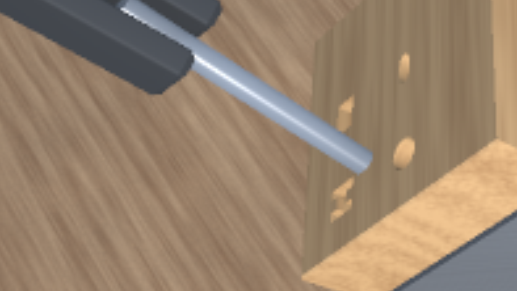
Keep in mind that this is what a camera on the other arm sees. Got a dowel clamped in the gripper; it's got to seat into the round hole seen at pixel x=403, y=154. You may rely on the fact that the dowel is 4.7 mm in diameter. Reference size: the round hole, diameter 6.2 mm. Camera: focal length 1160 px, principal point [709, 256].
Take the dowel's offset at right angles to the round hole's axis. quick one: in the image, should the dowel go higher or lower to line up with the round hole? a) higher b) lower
a
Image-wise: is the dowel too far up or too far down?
Too far down
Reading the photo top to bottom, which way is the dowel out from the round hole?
Toward the bottom
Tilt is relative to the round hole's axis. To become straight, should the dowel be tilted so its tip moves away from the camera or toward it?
It should be tilted so its tip moves away from the camera.
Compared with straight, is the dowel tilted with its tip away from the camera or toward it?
It's tilted with its tip toward the camera.
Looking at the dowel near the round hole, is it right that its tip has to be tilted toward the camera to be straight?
No
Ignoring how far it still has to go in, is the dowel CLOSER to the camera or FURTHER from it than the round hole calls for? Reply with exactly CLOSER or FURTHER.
FURTHER
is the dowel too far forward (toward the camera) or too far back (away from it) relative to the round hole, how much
too far back, 11 mm
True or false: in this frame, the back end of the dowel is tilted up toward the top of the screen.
True
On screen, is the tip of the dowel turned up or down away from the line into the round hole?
down
